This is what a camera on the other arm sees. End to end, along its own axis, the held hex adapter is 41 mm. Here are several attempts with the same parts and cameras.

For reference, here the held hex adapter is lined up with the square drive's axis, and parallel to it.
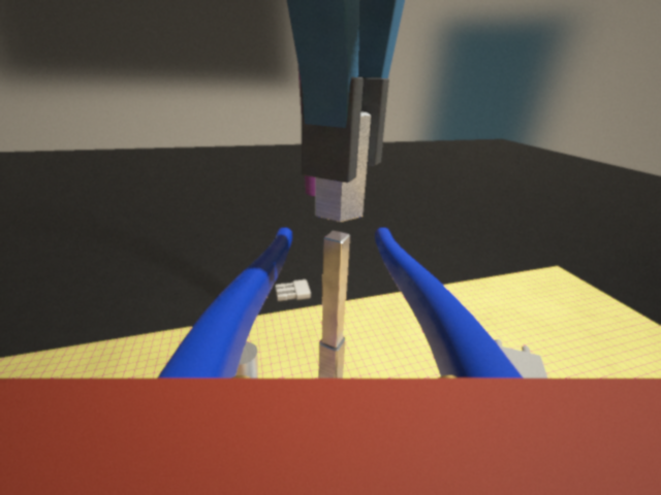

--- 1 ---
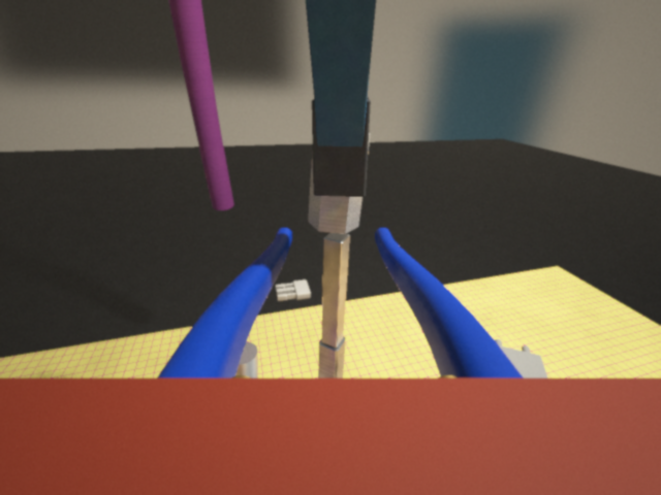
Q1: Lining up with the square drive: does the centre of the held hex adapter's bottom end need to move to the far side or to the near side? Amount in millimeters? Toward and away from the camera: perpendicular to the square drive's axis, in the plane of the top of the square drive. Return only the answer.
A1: Near side, 0.8 mm
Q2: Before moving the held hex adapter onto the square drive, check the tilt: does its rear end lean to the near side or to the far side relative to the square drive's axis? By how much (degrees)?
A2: Far side, 2 degrees

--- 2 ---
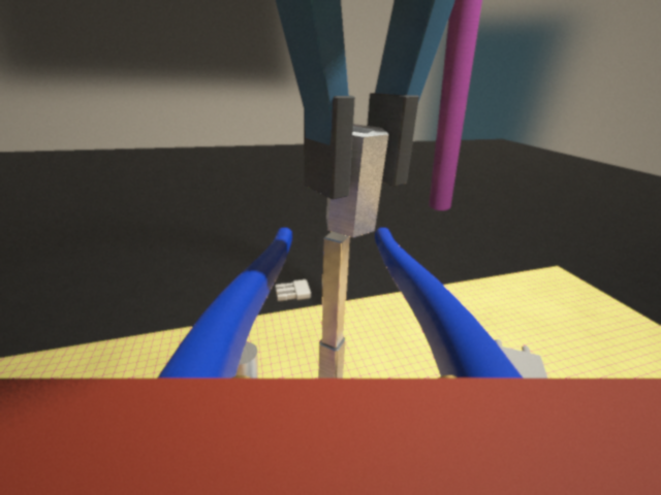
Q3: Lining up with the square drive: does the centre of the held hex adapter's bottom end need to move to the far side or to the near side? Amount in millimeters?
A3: Far side, 2.4 mm
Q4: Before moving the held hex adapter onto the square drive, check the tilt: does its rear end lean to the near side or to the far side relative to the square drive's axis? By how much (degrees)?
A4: Near side, 3 degrees

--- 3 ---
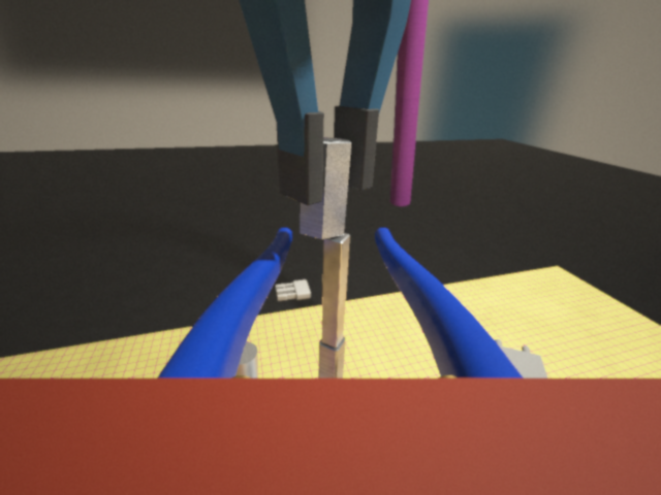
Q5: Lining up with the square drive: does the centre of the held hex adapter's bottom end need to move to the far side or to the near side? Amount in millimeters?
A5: Near side, 4.3 mm
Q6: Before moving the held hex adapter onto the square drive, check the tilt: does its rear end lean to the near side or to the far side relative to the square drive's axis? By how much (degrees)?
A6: Far side, 3 degrees

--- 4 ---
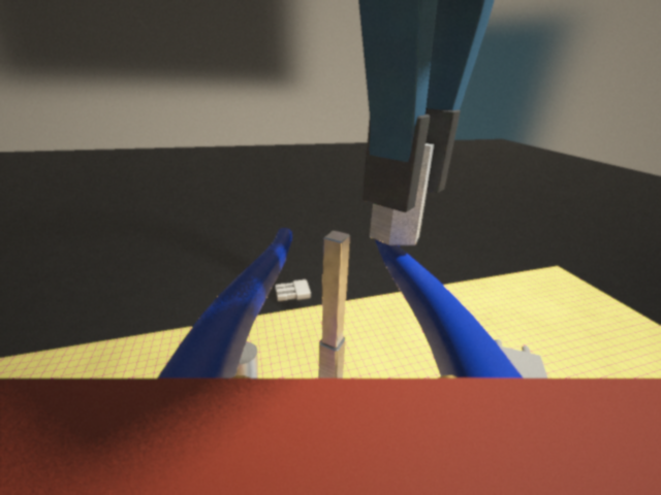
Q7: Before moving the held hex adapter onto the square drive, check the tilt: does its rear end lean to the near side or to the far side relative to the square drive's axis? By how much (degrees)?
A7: Far side, 7 degrees

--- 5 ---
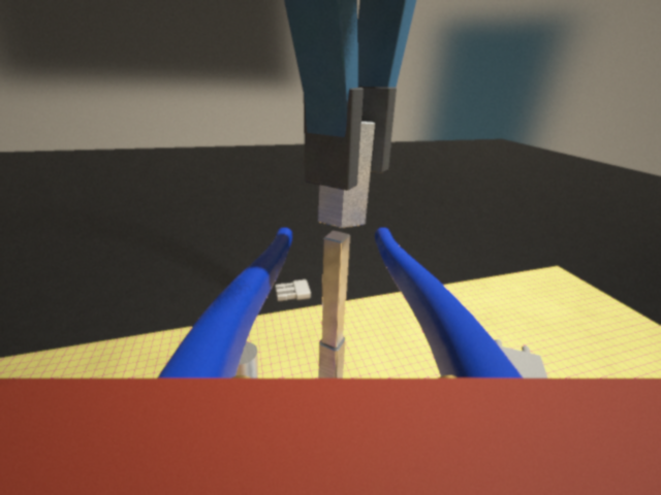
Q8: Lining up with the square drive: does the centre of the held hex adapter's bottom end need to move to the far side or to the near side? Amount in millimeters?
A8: Far side, 0.8 mm
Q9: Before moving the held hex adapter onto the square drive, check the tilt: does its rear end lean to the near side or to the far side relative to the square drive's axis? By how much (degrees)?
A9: Far side, 4 degrees
